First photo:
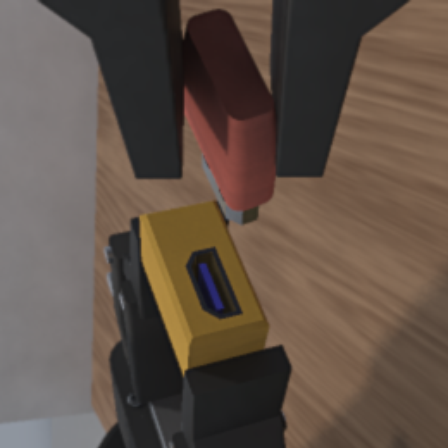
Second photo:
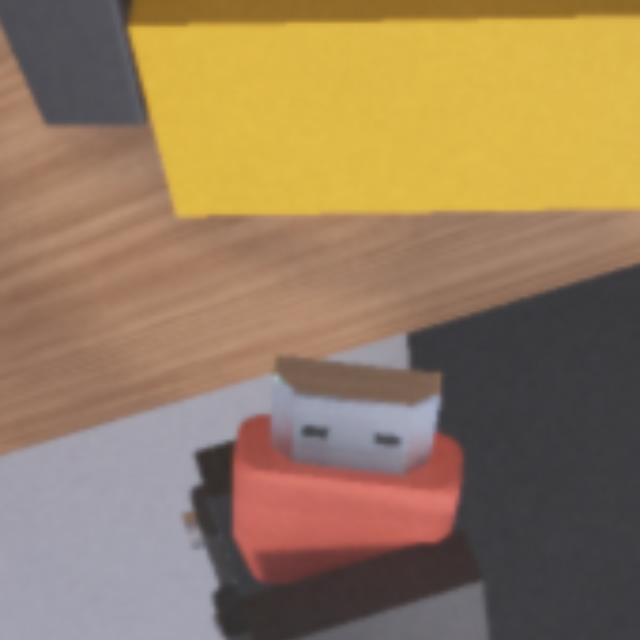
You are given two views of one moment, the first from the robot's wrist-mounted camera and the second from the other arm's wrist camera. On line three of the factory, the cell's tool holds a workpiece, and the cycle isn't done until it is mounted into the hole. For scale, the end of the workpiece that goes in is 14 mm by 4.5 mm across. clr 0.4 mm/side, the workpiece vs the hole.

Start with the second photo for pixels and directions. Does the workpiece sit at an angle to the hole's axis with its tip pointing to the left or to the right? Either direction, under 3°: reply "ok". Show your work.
Tip at [357, 381]
20 mm back along its center line: [341, 526]
If it were straight, that would be at [371, 506]
The difference has a component of 31.2 px to the left
At about 10.56 px/mm, that's 31.2 / 10.56 = 3.0 mm
Its tail end leans asin(3.0 / 20) = 9° that way, so its tip points to the right
Answer: Right
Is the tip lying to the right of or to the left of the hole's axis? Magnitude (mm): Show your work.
Tip at [357, 381], hole at [366, 125]
Gap along the axis ≈ 28.6 mm
Pushed straight in, it lands at [327, 126]
Its miss has a component of 38.2 px to the left
Scale that way ≈ 15.09 px/mm
Offset = 38.2 / 15.09 = 2.5 mm
Answer: 2.5 mm left
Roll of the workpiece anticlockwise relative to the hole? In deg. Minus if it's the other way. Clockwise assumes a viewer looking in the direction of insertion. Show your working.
Across its tip, its midline runs from [273, 371] to [440, 391]
Matched to the hole, that would run from [272, 375] to [440, 387]
So it's rolled about 3° anticlockwise
Answer: 3
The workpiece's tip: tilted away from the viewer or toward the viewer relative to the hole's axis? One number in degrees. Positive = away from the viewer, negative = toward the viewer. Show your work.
Tip at [357, 381]
20 mm back along its center line: [341, 526]
If it were straight, that would be at [371, 506]
The difference has a component of 19.6 px toward the viewer
At about 9.08 px/mm, that's 19.6 / 9.08 = 2.2 mm
Its tail end leans asin(2.2 / 20) = 6° that way, so its tip points away from the viewer
Answer: 6
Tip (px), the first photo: [227, 188]
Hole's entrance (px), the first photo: [211, 283]
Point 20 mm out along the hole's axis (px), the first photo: [218, 213]
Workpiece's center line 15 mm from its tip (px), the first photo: [228, 125]
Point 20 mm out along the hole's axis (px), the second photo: [382, 316]
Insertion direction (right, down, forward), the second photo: [-0.02, -0.44, -0.90]
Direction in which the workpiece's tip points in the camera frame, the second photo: [0.11, -0.54, -0.83]
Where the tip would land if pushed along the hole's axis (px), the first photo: [215, 293]
